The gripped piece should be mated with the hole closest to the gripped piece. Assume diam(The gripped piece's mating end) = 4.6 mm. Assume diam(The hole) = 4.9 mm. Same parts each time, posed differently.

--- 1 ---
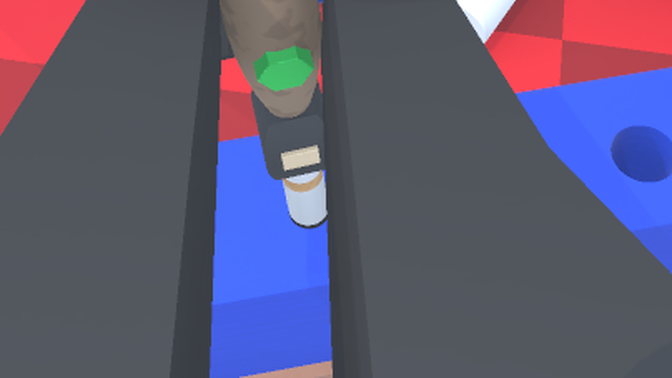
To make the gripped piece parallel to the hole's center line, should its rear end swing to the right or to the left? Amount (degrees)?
right, 6°
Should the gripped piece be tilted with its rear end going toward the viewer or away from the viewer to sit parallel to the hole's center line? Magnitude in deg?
away, 2°
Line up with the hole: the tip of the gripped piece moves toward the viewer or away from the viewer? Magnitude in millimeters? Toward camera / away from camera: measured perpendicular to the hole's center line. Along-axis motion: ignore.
away, 3.4 mm
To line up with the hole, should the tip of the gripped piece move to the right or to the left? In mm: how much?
0.0 mm
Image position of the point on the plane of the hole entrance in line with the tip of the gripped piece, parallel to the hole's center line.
[307, 236]
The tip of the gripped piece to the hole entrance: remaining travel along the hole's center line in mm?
6.9 mm

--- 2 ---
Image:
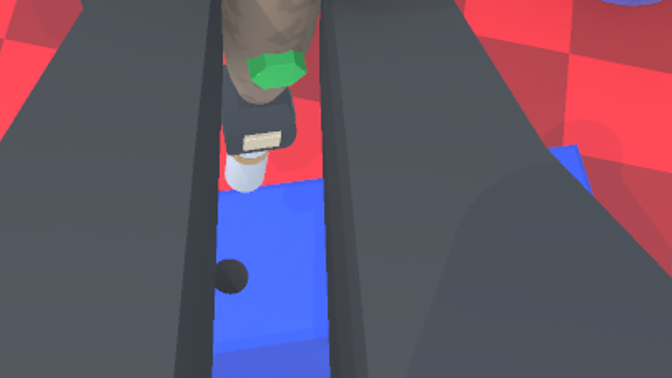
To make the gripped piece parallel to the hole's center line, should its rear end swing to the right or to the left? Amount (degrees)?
right, 1°
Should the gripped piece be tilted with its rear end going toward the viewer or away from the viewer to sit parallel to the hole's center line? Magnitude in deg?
away, 2°
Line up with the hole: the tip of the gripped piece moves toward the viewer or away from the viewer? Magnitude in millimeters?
toward, 4.0 mm
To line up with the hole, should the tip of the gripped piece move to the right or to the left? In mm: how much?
right, 0.8 mm
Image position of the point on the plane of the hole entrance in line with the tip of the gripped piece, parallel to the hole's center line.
[229, 246]
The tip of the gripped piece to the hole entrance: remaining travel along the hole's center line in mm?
22.7 mm

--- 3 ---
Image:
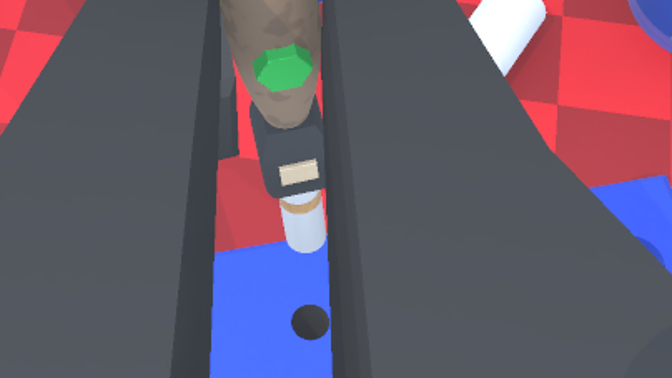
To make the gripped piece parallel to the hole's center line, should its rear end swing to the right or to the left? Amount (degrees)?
right, 6°
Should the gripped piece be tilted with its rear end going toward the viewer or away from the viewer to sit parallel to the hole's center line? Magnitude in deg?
toward, 3°
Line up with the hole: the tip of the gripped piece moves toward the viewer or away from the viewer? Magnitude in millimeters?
toward, 0.4 mm
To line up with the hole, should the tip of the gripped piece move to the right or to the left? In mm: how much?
right, 0.9 mm
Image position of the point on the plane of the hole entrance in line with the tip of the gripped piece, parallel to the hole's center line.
[303, 318]
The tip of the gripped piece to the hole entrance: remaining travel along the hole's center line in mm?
21.9 mm

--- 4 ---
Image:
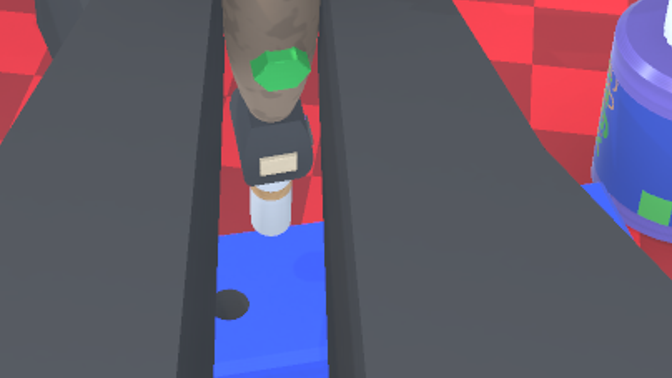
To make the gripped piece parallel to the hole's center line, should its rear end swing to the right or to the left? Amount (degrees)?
0°
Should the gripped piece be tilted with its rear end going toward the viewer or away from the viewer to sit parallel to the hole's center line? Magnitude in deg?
away, 16°
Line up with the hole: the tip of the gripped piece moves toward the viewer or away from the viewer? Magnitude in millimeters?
toward, 2.0 mm
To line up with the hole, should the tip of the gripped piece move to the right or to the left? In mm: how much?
left, 5.1 mm
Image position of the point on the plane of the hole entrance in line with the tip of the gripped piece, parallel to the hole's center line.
[271, 290]
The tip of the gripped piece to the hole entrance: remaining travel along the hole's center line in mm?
12.1 mm

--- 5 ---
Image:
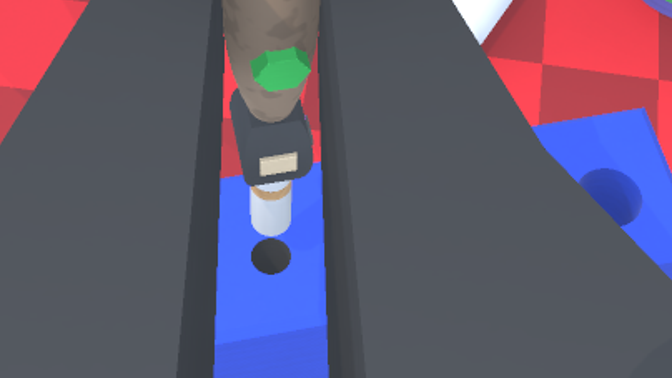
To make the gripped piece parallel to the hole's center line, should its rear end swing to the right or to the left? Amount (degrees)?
0°
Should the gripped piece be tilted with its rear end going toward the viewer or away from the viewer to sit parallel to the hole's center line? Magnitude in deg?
0°
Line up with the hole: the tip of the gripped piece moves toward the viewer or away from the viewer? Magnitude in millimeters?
0.0 mm
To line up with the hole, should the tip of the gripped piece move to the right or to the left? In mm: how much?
0.0 mm
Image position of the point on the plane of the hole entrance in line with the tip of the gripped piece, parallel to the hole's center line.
[271, 256]
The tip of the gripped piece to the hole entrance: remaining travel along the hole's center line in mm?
9.3 mm

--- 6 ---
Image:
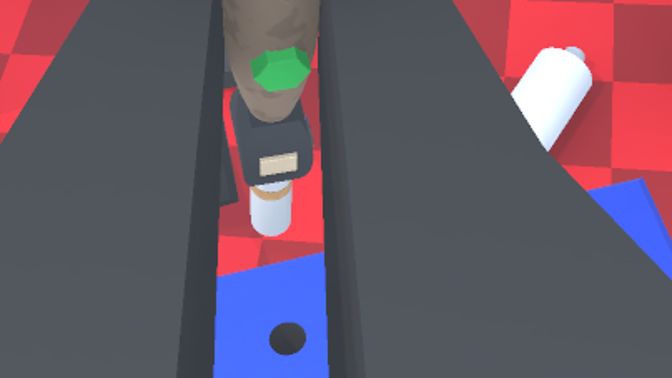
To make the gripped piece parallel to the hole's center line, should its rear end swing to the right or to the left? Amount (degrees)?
left, 6°
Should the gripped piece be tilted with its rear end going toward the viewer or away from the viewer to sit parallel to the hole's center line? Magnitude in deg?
away, 8°
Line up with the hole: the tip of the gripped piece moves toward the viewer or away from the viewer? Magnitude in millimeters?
away, 0.4 mm
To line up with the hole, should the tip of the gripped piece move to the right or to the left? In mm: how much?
left, 1.3 mm
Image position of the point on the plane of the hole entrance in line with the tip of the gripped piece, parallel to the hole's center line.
[298, 338]
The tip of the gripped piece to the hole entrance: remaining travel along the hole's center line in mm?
26.5 mm

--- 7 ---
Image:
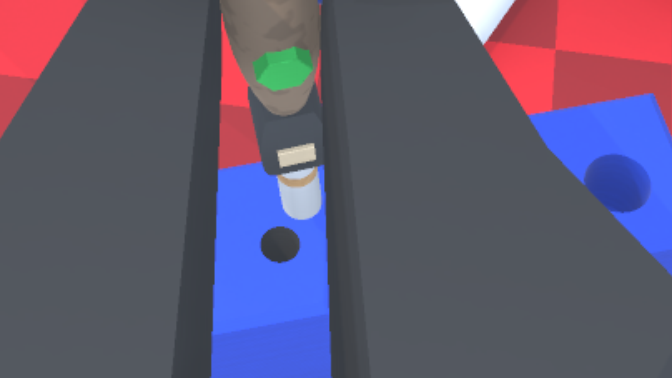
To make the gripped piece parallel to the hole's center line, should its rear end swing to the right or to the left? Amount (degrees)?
right, 4°
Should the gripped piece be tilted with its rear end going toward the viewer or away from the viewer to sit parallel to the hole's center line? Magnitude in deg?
away, 2°
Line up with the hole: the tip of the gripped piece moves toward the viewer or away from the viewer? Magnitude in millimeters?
toward, 0.7 mm
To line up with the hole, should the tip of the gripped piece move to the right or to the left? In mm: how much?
left, 2.7 mm
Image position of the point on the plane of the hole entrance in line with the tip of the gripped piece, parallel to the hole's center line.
[302, 238]
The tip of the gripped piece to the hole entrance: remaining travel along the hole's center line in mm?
9.1 mm
